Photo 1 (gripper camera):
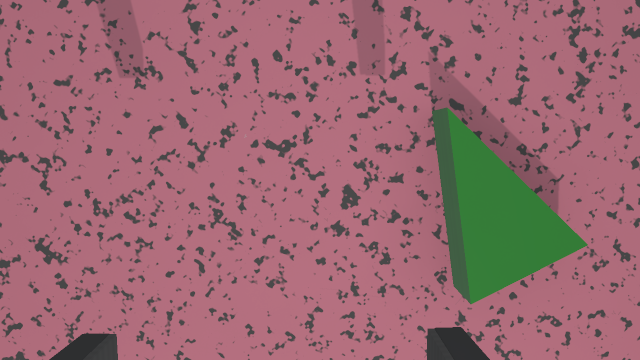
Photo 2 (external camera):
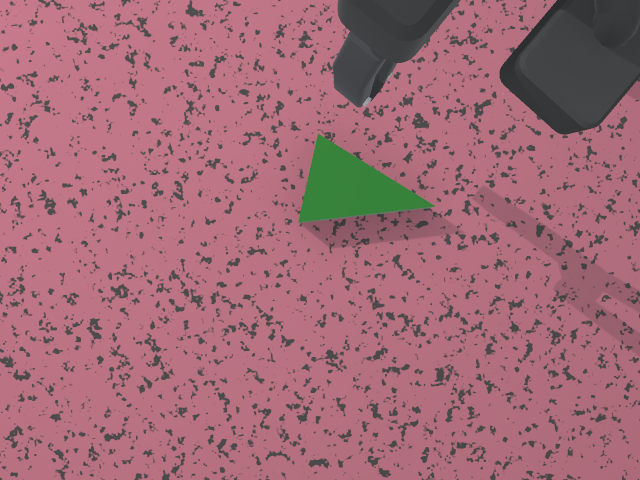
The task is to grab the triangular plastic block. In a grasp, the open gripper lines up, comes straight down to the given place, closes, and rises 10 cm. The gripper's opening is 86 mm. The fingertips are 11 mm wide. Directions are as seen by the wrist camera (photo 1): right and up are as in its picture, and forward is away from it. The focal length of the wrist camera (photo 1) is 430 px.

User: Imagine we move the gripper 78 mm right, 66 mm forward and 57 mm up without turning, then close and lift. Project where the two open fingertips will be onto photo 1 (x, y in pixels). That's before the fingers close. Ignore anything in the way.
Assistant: (371, 158) and (569, 156)

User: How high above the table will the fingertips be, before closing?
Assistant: 9 mm

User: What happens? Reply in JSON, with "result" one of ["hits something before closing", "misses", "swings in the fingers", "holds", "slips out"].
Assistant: {"result": "holds"}
